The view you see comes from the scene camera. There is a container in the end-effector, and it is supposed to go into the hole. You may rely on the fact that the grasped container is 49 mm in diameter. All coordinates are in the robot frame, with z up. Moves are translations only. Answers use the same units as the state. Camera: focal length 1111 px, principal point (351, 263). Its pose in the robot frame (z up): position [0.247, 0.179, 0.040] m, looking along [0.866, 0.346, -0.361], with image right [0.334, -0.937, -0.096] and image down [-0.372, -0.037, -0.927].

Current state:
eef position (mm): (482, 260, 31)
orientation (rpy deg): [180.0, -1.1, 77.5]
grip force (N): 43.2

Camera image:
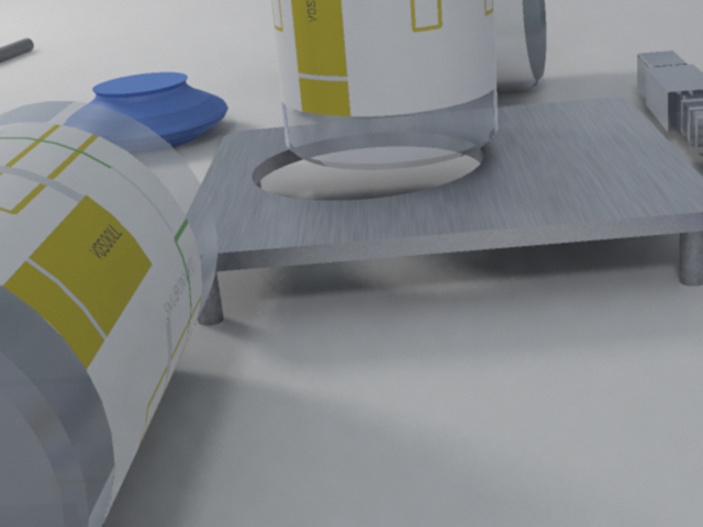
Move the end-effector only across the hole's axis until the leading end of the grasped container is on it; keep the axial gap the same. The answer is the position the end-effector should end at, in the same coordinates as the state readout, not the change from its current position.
(471, 263, 31)
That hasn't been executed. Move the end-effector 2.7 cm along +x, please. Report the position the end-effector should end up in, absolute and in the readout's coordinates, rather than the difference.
(509, 260, 31)
